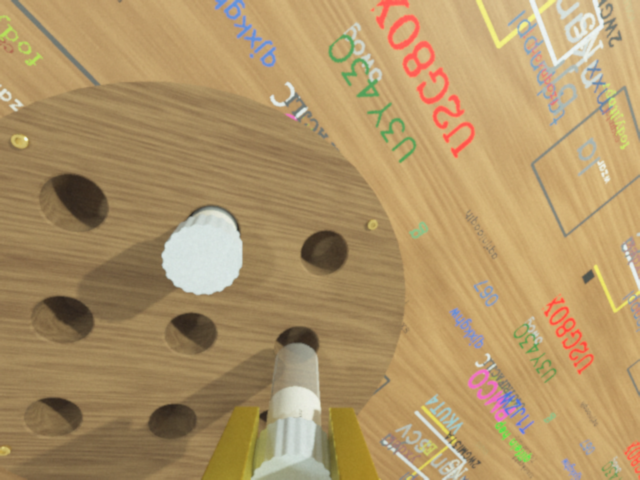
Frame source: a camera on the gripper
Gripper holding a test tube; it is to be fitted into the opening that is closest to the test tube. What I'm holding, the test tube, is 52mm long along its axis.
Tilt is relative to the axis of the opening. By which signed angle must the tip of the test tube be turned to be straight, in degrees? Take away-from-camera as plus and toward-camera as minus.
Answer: -2°
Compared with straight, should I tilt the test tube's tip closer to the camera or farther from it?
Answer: Closer to the camera.
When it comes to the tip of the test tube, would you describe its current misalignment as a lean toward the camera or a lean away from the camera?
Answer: Away
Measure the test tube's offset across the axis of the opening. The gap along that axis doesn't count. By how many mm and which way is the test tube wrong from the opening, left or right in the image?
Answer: 1.3 mm left
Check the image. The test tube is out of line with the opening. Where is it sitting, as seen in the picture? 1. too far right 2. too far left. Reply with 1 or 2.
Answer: 2
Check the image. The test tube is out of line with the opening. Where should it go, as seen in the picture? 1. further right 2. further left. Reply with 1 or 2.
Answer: 1
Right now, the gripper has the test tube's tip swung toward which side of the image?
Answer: Right
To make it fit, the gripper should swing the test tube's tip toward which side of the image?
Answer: Left
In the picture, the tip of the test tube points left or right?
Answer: right
